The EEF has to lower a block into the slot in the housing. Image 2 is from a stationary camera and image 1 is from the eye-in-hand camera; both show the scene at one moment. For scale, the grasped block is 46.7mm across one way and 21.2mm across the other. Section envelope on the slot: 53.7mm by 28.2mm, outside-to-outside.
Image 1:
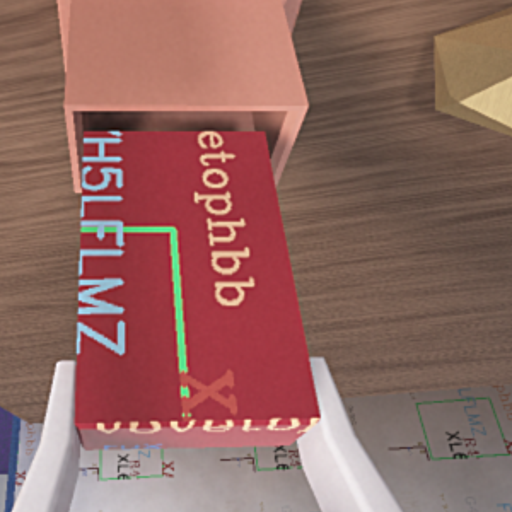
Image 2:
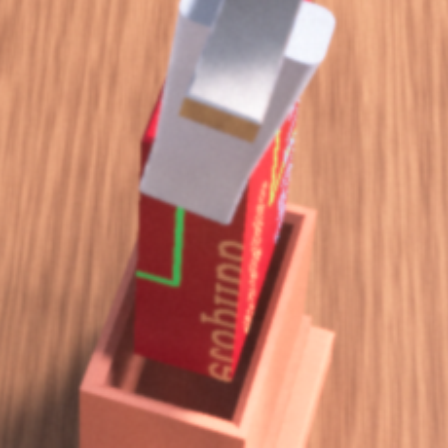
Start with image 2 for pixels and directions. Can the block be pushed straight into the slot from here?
Yes. It's lined up and straight, so guide it straight in.
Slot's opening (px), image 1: (180, 153)
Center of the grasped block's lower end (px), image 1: (171, 156)
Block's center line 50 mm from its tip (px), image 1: (184, 324)
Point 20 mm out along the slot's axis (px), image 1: (185, 212)
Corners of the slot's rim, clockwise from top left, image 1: (80, 116), (289, 116), (264, 184), (87, 185)
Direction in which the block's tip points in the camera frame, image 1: [-0.03, -0.86, 0.51]
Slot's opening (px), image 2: (201, 297)
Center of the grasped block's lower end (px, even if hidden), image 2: (211, 283)
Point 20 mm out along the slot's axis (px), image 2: (205, 243)
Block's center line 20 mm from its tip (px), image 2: (215, 229)
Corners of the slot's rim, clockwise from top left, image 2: (174, 187), (295, 219), (232, 418), (103, 379)
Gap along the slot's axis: 2.1 mm
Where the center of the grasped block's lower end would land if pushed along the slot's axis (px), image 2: (211, 288)
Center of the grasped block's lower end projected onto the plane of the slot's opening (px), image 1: (171, 150)
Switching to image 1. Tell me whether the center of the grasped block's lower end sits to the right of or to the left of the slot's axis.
Left
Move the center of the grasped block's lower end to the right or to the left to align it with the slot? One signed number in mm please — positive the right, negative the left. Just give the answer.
+2.6
